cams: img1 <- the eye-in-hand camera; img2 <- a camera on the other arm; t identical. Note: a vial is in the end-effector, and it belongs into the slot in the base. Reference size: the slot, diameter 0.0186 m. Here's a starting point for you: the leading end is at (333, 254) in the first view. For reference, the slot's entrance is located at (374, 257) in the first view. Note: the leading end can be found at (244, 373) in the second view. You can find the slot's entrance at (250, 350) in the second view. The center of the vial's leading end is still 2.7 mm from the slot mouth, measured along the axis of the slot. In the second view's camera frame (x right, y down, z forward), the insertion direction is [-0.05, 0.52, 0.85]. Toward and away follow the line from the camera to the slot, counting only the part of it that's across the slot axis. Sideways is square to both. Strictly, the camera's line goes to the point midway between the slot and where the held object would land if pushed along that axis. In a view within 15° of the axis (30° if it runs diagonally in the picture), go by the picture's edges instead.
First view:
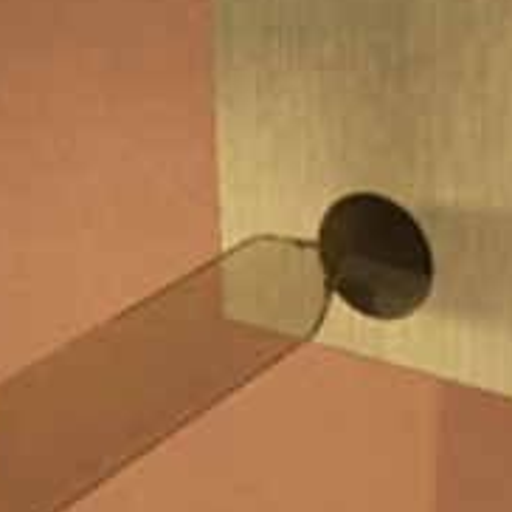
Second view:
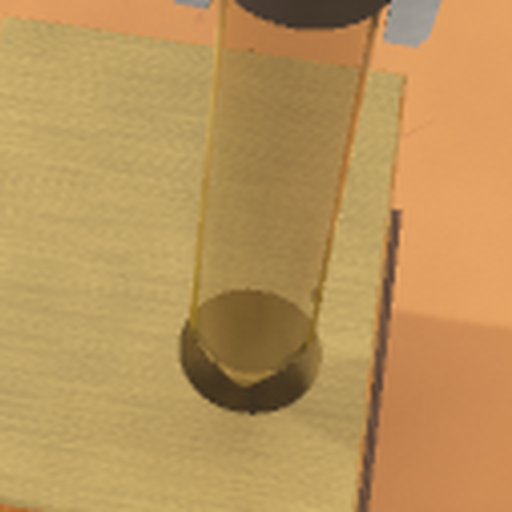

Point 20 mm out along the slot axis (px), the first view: (292, 310)
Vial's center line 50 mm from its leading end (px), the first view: (95, 405)
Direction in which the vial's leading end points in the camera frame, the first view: [0.56, -0.44, 0.70]
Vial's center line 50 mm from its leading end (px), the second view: (279, 140)
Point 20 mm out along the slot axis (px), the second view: (262, 268)
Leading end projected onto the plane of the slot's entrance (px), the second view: (243, 383)
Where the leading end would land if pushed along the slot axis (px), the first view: (343, 248)

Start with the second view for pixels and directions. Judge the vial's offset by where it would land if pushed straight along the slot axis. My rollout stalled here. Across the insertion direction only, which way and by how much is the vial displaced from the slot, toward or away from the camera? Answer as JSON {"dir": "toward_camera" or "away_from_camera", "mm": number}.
{"dir": "toward_camera", "mm": 4.9}

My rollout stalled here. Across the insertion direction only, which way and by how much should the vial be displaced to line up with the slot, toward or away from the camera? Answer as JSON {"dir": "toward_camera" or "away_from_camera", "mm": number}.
{"dir": "away_from_camera", "mm": 4.9}
